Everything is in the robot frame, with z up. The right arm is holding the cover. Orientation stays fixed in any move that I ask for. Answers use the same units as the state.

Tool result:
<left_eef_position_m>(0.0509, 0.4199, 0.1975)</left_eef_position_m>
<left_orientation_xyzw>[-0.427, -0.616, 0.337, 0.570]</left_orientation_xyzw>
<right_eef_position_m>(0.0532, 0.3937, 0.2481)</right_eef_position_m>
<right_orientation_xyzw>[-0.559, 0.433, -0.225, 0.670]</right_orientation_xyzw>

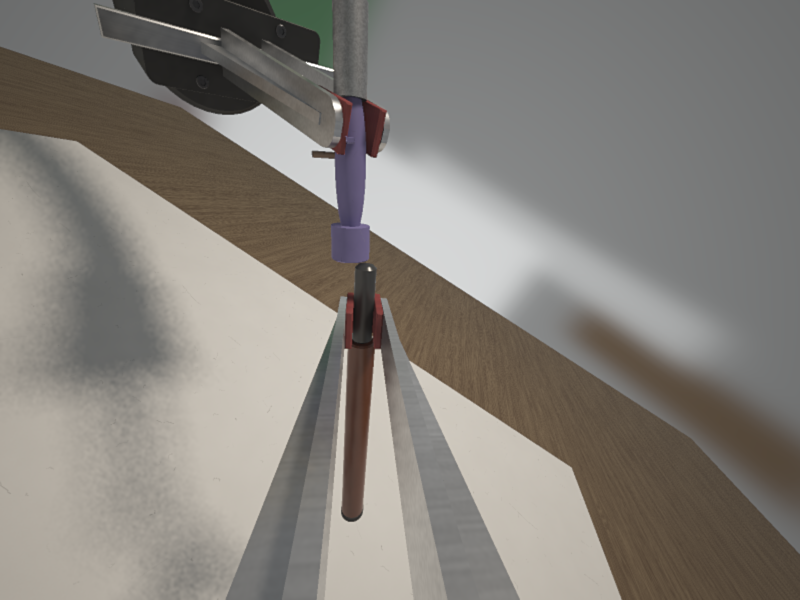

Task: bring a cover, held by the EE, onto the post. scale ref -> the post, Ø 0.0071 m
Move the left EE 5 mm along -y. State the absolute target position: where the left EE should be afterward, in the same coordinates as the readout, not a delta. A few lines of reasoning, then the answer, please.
Now at (0.0509, 0.4199, 0.1975)
Move by (0.0000, -0.0050, 0.0000)
x: 0.0509 + 0.0000 = 0.0509
y: 0.4199 - 0.0050 = 0.4149
z: 0.1975 + 0.0000 = 0.1975
=> (0.0509, 0.4149, 0.1975)
